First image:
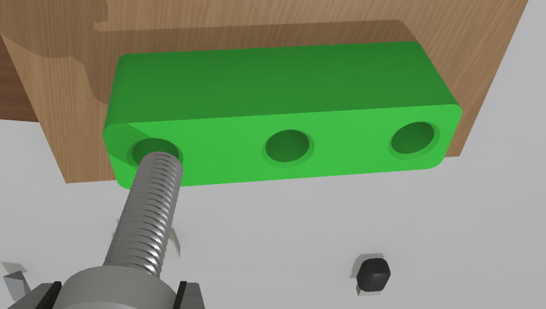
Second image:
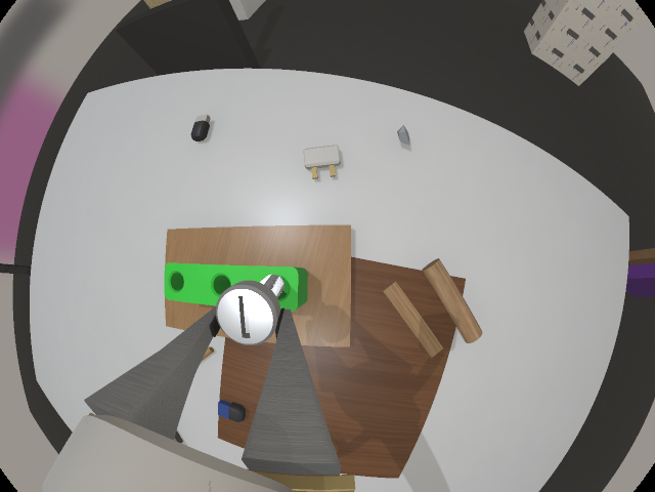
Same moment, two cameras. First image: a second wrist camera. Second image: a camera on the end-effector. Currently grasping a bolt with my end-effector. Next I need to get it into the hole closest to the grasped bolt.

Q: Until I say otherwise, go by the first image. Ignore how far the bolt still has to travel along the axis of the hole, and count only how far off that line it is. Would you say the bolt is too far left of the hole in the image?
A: No
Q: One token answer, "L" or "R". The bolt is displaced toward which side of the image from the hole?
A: R
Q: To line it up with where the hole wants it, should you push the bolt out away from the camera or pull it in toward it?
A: Pull in
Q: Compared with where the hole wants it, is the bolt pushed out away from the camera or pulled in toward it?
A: Pushed out
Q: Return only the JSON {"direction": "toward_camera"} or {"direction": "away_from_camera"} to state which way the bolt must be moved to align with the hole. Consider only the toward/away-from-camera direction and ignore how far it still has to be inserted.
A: {"direction": "toward_camera"}
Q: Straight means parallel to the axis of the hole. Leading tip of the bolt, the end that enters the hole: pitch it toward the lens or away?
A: Toward the lens
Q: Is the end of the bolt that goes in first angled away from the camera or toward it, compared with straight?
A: away
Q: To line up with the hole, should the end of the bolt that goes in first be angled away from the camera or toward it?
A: toward
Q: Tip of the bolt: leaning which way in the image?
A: Right
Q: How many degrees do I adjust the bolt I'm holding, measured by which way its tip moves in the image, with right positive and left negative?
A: -8°
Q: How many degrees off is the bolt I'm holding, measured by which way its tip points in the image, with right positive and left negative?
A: 8°
